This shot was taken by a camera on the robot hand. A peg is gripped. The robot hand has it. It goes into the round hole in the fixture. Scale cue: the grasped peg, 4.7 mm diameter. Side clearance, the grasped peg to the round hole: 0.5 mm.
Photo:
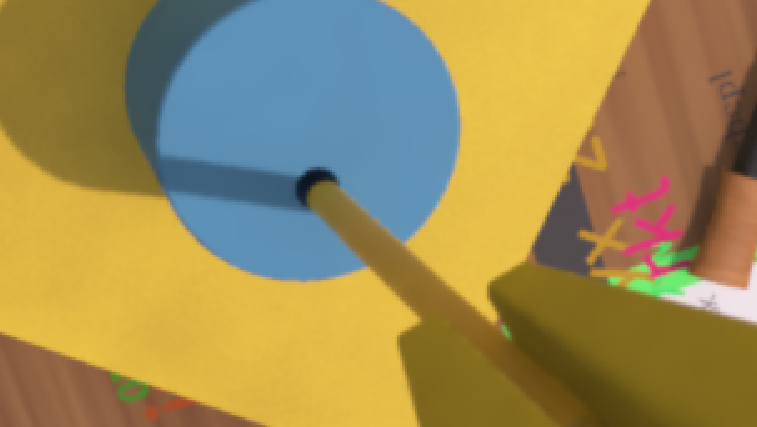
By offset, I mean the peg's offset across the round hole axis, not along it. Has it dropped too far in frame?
Yes

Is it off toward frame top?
No

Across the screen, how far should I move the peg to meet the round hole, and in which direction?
1.0 mm to the left

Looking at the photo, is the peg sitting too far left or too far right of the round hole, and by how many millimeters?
Too far right, 1.0 mm

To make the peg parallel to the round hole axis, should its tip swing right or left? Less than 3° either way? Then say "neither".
neither

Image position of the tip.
(324, 197)

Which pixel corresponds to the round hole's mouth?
(317, 188)

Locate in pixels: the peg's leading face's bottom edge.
(323, 214)

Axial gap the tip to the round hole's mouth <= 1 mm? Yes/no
Yes

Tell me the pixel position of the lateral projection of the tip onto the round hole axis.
(317, 189)

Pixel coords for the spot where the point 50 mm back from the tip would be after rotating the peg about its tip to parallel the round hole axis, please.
(491, 378)

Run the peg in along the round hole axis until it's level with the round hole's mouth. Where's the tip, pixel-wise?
(324, 197)
